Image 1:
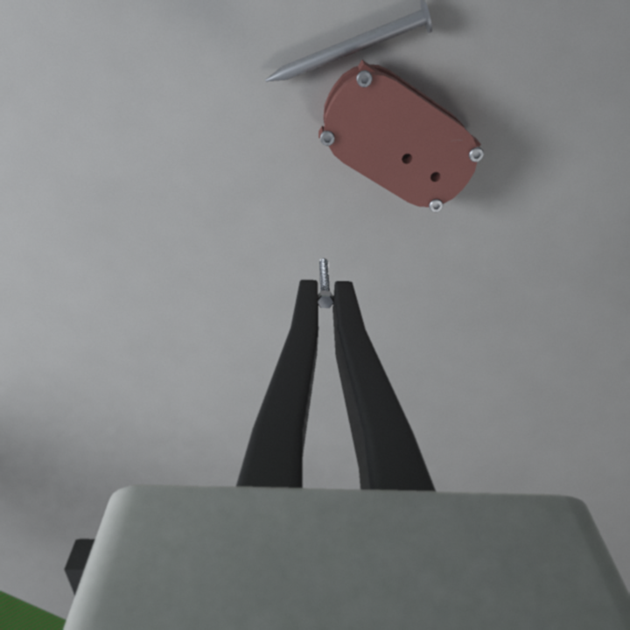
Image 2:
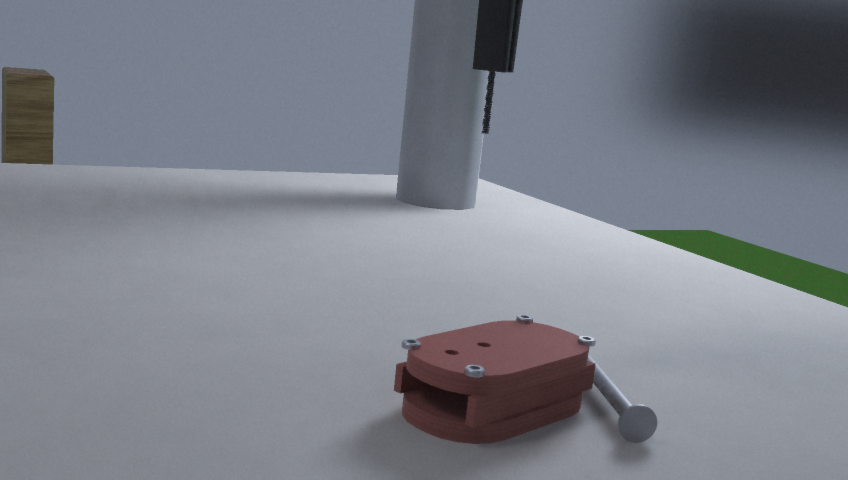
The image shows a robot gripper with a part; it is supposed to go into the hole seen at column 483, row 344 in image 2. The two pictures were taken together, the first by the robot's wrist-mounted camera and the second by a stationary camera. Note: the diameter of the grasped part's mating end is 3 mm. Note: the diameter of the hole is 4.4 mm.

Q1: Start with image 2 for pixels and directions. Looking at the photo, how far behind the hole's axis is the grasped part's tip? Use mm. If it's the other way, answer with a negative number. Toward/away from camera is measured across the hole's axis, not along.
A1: 37

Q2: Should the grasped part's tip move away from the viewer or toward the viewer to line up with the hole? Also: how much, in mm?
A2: 37 mm toward
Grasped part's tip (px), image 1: (323, 261)
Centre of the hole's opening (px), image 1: (407, 158)
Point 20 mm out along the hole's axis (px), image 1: (414, 176)
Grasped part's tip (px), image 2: (485, 133)
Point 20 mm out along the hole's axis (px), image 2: (491, 283)
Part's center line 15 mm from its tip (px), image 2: (490, 89)
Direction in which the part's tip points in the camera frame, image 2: [-0.10, 0.97, 0.21]
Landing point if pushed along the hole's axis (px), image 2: (464, 310)
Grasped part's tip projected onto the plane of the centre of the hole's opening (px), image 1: (320, 188)
